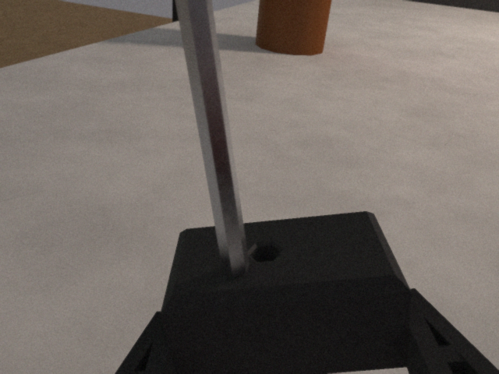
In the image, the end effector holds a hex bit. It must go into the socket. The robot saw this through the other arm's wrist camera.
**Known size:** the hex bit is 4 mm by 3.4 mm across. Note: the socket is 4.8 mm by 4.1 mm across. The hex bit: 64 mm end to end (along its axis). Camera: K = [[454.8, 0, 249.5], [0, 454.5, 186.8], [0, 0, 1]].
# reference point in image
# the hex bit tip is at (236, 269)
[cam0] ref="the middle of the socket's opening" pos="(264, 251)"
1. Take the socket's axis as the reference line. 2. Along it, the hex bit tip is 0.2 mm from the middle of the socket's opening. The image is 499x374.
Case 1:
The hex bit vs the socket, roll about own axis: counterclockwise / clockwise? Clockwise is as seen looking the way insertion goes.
Counterclockwise
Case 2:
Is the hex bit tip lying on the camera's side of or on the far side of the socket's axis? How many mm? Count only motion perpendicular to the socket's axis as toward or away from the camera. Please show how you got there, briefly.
Tip at (236, 269), socket at (264, 251)
Gap along the axis ≈ 0.2 mm
Pushed straight in, it lands at (236, 270)
Its miss has a component of 14.9 px towards the camera
Scale that way ≈ 4.06 px/mm
Offset = 14.9 / 4.06 = 3.7 mm
Answer: Camera's side, 3.7 mm
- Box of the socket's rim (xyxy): [250, 243, 279, 260]
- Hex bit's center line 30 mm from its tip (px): (203, 59)
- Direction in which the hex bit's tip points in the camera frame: [0.11, 0.88, 0.46]
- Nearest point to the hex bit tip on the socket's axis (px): (264, 250)
